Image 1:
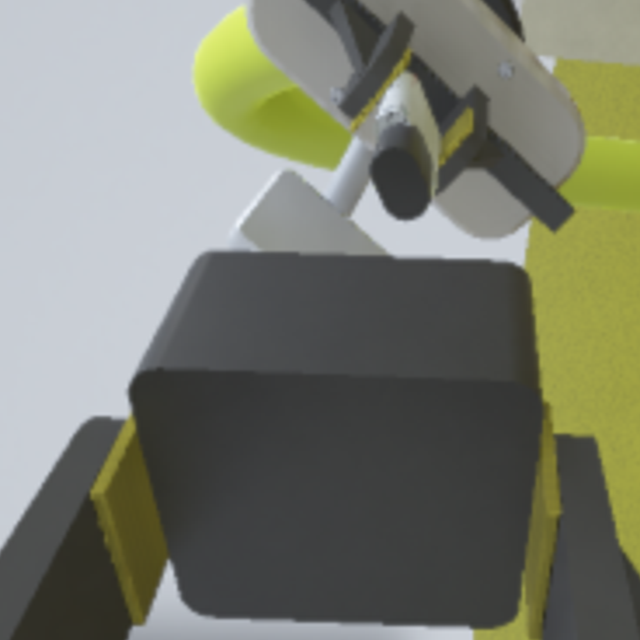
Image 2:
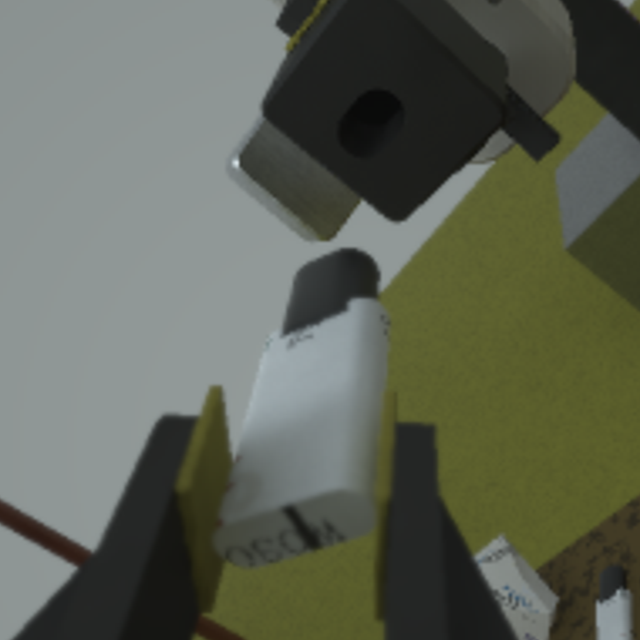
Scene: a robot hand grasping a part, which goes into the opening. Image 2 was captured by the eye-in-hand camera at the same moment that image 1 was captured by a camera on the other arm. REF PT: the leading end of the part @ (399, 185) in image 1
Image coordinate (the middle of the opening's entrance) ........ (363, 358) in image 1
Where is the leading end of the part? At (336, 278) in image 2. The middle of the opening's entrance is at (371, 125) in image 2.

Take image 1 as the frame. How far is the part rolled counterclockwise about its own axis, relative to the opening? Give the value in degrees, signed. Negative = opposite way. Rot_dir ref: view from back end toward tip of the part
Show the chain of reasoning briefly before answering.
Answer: Across its tip, its midline runs from (377, 194) to (422, 175)
Matched to the opening, that would run from (375, 184) to (424, 185)
So it's rolled about 24° clockwise
=> -24
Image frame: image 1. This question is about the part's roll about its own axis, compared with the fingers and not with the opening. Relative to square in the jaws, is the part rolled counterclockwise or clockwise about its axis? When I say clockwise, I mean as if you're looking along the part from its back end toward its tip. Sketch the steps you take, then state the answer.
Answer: Across its tip, its midline runs from (377, 194) to (422, 175)
Square in the fingers, that would run from (384, 203) to (415, 166)
So it's rolled about 26° counterclockwise
=> counterclockwise
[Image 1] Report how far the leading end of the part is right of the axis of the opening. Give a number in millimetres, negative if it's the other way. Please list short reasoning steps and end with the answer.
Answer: Tip at (399, 185), opening at (363, 358)
Gap along the axis ≈ 67.7 mm
Pushed straight in, it lands at (368, 371)
Its miss has a component of 7.0 px right
Scale that way ≈ 6.86 px/mm
Offset = 7.0 / 6.86 = 1.0 mm
=> 1.0
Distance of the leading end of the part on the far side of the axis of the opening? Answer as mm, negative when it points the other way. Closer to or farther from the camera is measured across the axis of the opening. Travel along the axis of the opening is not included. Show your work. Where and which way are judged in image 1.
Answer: Tip at (399, 185), opening at (363, 358)
Gap along the axis ≈ 67.7 mm
Pushed straight in, it lands at (368, 371)
Its miss has a component of 11.4 px away from the camera
Scale that way ≈ 5.69 px/mm
Offset = 11.4 / 5.69 = 2.0 mm
=> 2.0
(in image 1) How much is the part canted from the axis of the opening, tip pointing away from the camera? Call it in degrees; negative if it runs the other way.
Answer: -6
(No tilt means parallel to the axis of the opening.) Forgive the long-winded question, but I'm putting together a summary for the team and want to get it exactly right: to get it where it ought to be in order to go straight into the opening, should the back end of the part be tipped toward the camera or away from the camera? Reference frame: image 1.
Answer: Toward
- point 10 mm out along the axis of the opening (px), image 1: (370, 322)
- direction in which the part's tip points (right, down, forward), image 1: [-0.02, 0.57, -0.82]
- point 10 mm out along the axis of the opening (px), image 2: (365, 143)
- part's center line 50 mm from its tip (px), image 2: (306, 458)
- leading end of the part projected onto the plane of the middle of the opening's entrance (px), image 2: (378, 120)
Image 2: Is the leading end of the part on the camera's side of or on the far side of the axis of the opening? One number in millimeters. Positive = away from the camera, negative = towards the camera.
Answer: -1.7
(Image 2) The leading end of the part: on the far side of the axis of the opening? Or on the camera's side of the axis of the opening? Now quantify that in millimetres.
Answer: camera's side, 1.7 mm
